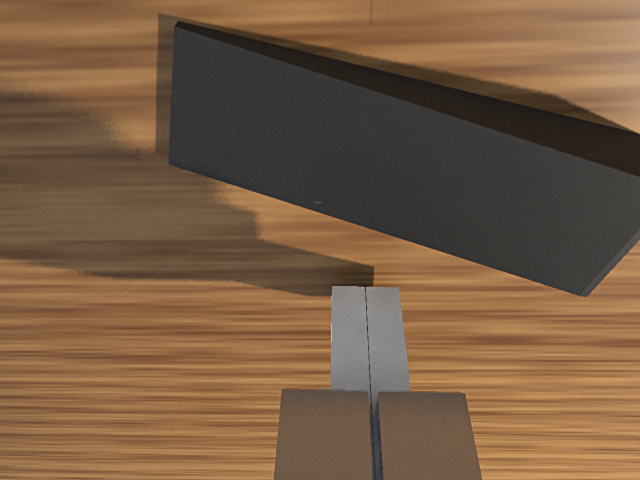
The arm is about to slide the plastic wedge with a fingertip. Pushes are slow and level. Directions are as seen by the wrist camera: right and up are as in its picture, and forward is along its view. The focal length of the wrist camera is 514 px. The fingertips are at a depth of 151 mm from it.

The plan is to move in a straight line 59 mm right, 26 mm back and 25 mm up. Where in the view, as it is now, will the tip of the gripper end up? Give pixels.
(614, 206)

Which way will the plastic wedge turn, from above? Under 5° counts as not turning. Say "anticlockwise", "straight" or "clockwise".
anticlockwise

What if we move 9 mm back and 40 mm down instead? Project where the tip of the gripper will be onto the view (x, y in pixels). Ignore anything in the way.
(366, 445)
